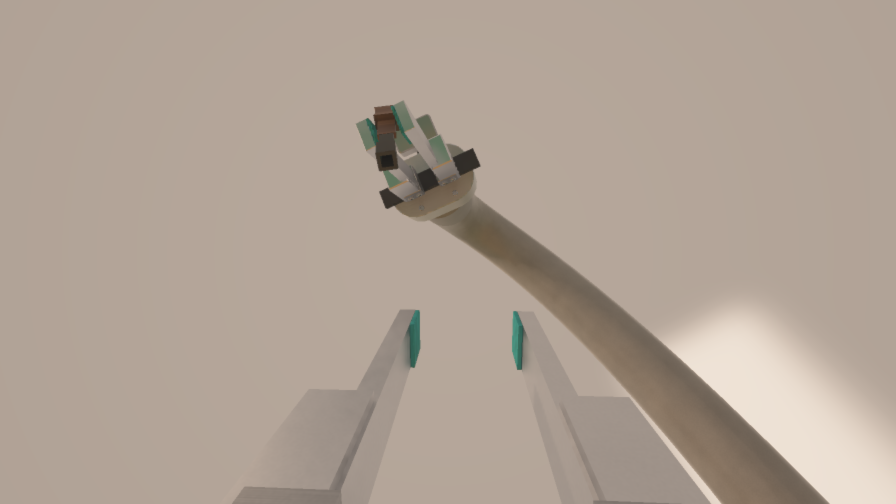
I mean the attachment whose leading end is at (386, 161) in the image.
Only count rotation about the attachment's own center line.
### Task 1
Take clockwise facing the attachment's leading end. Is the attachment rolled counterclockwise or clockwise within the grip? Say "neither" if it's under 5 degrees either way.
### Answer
clockwise
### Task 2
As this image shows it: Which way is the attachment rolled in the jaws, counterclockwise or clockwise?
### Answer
clockwise
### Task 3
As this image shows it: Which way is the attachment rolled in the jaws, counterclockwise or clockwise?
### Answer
clockwise
